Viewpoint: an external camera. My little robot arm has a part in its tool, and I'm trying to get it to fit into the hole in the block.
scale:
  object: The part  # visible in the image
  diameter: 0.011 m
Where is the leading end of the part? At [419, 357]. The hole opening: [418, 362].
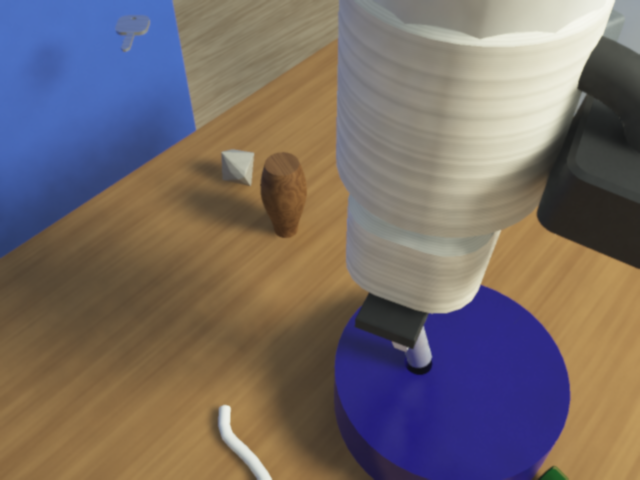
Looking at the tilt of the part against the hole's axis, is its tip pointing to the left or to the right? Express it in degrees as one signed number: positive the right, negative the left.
17
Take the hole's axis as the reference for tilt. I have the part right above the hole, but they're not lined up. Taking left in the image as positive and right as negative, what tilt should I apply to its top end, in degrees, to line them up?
-17°
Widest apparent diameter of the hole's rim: 28 px
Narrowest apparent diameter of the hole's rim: 24 px
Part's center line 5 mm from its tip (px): [417, 351]
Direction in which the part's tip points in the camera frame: [0.27, 0.71, 0.65]
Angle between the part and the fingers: 17°
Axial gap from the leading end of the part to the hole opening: 4.9 mm
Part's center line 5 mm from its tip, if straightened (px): [420, 351]
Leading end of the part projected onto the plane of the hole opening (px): [418, 363]
